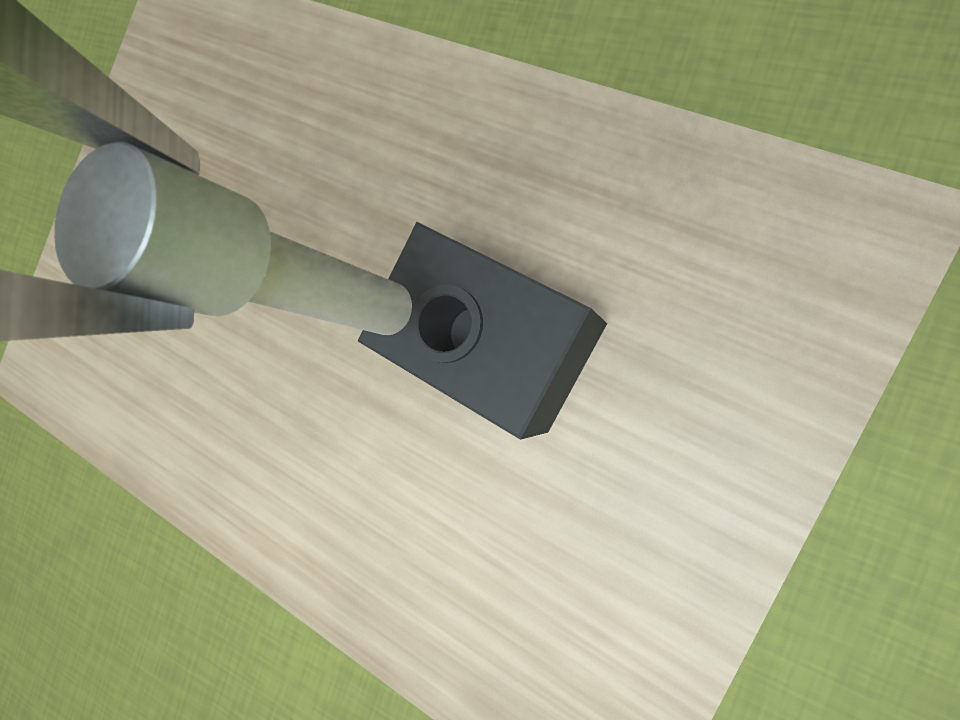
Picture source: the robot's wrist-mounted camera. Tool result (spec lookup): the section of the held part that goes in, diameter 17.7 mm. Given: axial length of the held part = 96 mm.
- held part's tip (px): (388, 308)

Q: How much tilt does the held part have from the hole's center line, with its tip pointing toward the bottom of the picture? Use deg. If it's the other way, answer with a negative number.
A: 1

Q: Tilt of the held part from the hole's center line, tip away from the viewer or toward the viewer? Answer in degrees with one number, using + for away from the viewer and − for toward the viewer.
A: -5
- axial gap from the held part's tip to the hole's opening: 35 mm

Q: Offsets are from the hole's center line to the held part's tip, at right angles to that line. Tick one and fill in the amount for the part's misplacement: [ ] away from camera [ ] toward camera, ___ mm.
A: Away from camera, 5 mm

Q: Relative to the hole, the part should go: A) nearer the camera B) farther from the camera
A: A
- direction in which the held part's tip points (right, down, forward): [0.41, 0.10, 0.91]
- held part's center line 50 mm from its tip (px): (279, 273)
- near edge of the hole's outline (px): (468, 331)
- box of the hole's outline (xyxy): [417, 295, 469, 351]
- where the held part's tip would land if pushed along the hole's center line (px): (431, 321)
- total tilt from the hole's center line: 5 degrees
